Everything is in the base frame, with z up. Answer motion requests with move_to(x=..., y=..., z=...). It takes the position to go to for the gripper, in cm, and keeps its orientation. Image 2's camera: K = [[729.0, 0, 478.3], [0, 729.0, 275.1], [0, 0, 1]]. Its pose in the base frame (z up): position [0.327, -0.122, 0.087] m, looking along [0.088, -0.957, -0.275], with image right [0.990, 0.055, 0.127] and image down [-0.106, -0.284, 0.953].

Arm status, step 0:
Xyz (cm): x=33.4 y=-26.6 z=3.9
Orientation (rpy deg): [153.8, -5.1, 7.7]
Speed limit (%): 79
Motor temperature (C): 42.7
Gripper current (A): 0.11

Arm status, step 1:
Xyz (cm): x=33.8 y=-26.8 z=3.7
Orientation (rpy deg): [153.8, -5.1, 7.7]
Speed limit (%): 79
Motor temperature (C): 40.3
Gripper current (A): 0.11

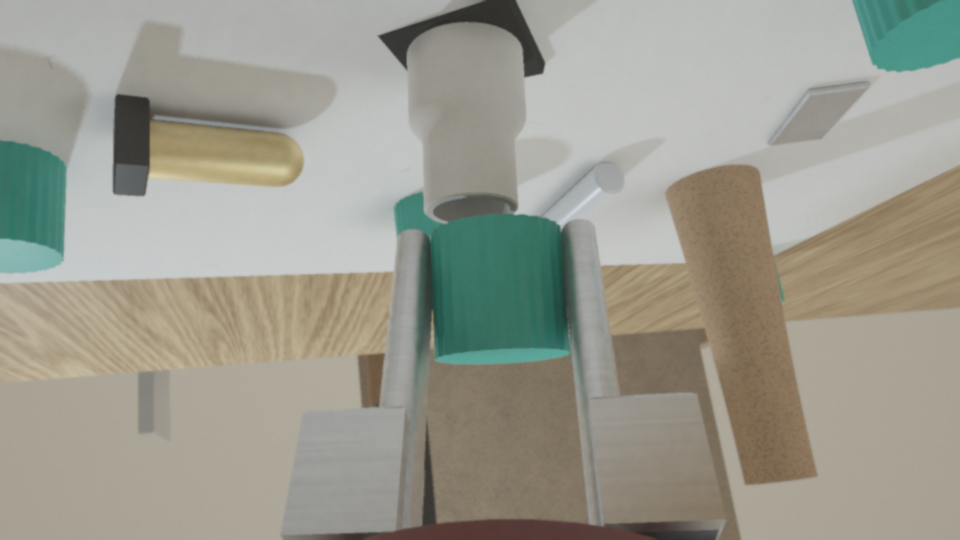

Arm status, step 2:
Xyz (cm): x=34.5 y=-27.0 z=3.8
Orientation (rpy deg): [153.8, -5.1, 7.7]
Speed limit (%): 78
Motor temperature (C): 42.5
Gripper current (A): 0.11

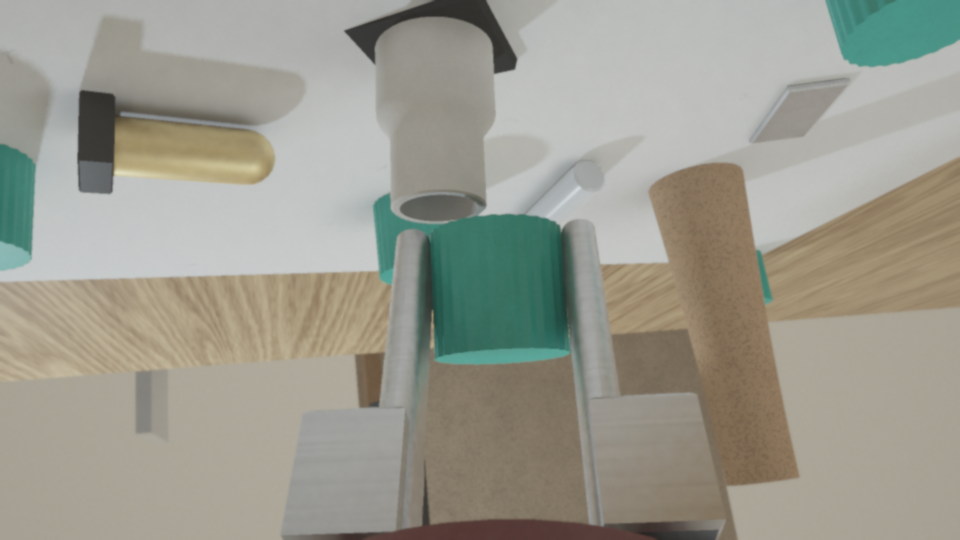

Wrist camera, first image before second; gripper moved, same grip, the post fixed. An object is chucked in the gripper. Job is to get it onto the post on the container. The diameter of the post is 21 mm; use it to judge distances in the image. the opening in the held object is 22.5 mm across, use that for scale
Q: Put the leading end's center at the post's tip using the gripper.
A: move_to(x=33.4, y=-27.3, z=3.0)
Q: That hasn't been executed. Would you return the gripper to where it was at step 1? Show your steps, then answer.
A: Now at x=34.5 y=-27.0 z=3.8
Move by x=-0.7 y=0.2 z=-0.1
x: 34.5 - 0.7 = 33.8
y: -27.0 + 0.2 = -26.8
z: 3.8 - 0.1 = 3.7
Answer: move_to(x=33.8, y=-26.8, z=3.7)
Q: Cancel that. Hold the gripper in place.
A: move_to(x=34.5, y=-27.0, z=3.8)
